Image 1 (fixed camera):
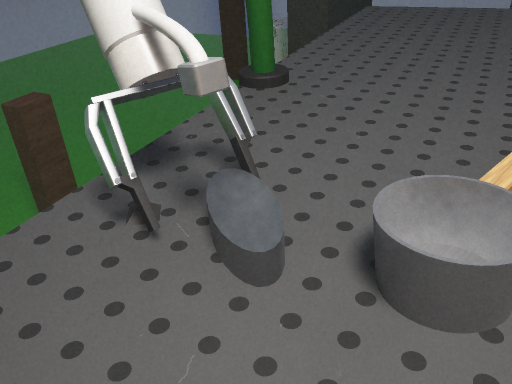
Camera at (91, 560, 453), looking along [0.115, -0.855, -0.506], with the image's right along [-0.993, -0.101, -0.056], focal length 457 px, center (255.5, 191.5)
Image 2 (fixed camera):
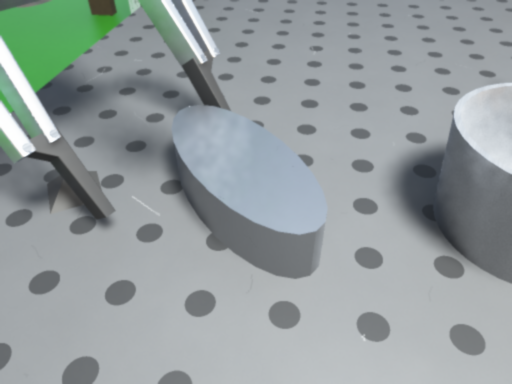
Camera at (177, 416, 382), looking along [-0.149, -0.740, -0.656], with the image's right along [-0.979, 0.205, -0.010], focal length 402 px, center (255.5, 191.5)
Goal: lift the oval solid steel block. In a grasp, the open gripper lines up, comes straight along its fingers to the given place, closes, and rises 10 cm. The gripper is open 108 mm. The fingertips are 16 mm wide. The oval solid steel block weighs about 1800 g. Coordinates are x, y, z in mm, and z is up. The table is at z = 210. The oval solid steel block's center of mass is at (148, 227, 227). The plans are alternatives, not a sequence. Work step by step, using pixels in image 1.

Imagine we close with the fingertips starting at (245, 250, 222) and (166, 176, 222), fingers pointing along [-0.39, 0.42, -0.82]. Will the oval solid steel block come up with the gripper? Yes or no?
Open fingertips: (131, 238) and (233, 195)
Their height above the table: 12 mm
Way in: a finger hits the oval solid steel block at (222, 170).
Answer: No

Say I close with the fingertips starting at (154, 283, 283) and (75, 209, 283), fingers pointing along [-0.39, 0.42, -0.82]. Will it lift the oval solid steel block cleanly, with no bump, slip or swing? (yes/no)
Open fingertips: (221, 199) and (328, 154)
Their height above the table: 73 mm
Way in: clear.
Between the pads: nothing. They close 42 mm short of it.
Answer: no
